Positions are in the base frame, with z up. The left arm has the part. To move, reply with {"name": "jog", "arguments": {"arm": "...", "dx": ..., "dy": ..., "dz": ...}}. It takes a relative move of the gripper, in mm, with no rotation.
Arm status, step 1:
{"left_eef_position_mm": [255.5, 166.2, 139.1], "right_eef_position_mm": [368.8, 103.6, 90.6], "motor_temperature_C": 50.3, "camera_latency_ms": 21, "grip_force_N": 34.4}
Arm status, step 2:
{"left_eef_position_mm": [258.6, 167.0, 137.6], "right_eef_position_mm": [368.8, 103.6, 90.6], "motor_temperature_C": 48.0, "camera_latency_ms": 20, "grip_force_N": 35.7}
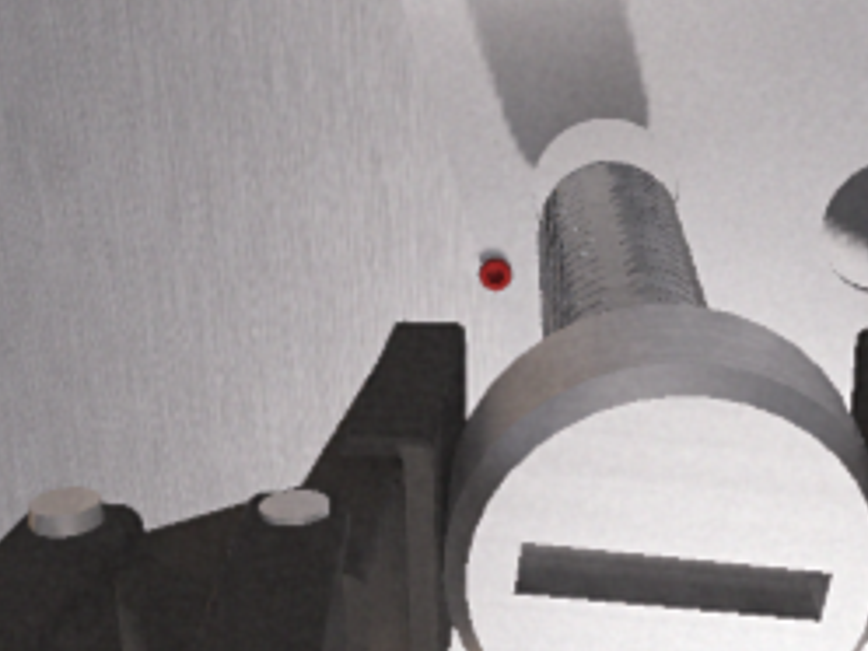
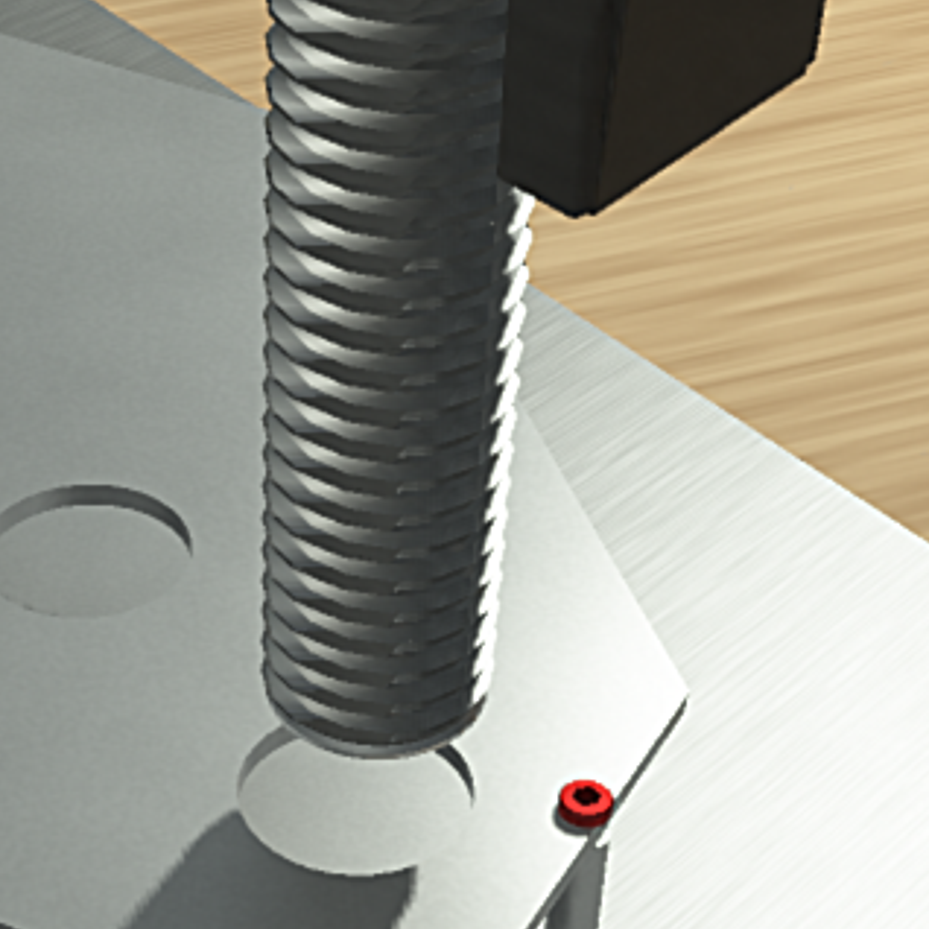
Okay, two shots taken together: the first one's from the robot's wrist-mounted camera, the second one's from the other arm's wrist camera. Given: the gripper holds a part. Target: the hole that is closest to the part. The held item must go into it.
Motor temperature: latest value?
48.0 C
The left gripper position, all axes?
[258.6, 167.0, 137.6]
